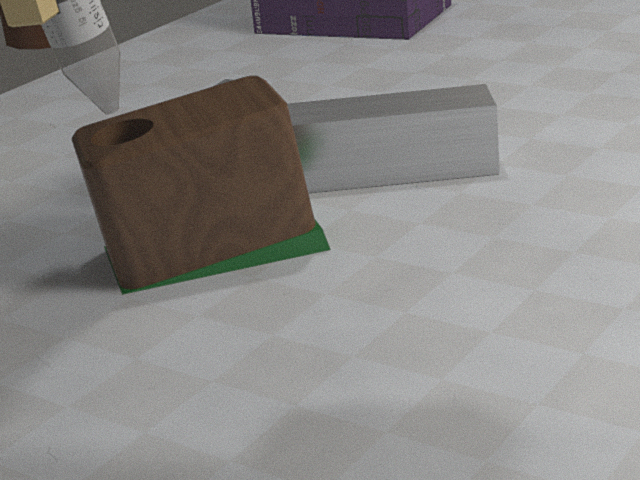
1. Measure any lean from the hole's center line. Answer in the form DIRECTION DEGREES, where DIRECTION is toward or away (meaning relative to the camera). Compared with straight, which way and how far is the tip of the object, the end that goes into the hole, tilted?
away 2
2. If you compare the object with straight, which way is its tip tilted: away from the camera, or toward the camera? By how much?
Away from the camera, 2 degrees
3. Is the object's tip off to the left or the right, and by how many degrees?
The right, 5°
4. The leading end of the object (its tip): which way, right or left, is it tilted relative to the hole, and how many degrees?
Right, 5°
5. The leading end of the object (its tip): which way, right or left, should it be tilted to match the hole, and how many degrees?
Left, 5°
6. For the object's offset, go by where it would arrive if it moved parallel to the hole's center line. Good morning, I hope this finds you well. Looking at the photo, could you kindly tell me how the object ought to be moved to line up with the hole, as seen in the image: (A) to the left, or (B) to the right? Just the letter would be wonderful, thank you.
B
